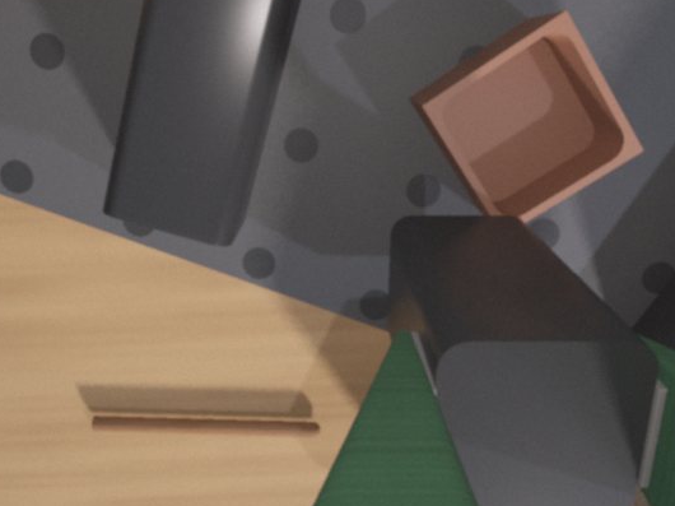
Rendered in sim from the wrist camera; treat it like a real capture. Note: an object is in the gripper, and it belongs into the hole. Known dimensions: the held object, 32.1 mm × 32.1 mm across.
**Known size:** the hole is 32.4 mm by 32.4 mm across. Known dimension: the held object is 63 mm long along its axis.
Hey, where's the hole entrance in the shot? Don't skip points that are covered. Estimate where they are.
(533, 128)

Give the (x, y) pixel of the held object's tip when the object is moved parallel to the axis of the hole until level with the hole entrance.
(454, 277)

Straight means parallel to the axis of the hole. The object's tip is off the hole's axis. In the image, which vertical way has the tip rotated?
Up

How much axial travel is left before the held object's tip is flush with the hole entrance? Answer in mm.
1.5 mm

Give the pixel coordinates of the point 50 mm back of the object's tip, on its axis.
(515, 392)

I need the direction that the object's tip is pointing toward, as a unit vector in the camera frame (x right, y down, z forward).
[0.00, -0.32, 0.95]

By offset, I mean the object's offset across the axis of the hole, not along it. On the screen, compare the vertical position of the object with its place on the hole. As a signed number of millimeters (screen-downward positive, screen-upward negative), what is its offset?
+35.6 mm

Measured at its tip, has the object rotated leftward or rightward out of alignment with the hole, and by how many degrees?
Leftward, 2°

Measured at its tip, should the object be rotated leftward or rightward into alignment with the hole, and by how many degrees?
Rightward, 2°

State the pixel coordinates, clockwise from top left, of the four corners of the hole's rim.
(434, 108), (562, 23), (631, 148), (506, 225)

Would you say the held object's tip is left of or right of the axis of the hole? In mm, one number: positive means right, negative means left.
-15.7

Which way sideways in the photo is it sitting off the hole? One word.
left

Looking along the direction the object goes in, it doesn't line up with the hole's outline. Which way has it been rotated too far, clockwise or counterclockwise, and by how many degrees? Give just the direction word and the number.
clockwise 34

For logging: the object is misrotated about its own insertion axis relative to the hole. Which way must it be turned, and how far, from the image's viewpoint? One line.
counterclockwise 34 degrees

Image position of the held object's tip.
(455, 279)
